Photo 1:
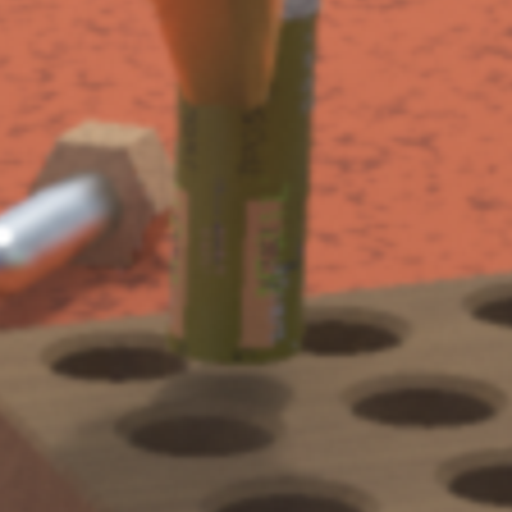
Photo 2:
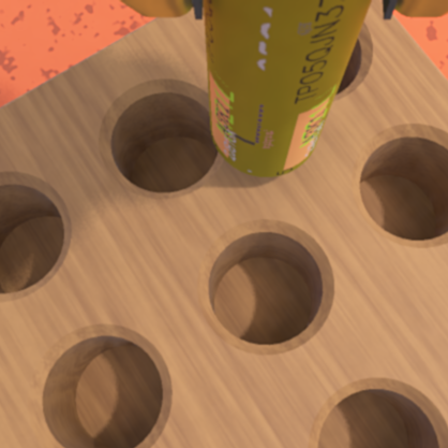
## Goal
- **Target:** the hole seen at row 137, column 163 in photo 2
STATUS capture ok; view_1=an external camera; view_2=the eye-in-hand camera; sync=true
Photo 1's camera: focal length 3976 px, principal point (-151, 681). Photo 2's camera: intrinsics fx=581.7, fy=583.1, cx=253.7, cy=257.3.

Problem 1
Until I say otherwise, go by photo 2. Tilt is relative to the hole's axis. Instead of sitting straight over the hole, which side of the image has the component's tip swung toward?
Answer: Left
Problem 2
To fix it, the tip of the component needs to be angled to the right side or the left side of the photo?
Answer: It needs to be angled to the right side.
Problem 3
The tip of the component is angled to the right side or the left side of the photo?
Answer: It is angled to the left side.
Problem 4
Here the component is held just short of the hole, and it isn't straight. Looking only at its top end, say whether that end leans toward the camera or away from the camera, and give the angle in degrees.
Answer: Toward the camera, 2°
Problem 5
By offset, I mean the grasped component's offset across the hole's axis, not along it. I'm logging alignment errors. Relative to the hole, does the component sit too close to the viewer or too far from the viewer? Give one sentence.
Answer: It sits too close to the viewer.
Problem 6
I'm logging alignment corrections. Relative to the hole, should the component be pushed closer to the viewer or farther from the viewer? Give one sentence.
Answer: It should be pushed farther from the viewer.
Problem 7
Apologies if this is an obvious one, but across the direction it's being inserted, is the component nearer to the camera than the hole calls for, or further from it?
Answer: nearer
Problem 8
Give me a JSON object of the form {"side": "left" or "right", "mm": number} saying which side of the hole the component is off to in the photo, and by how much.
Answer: {"side": "right", "mm": 20.1}
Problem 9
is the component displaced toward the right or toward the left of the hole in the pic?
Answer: toward the right
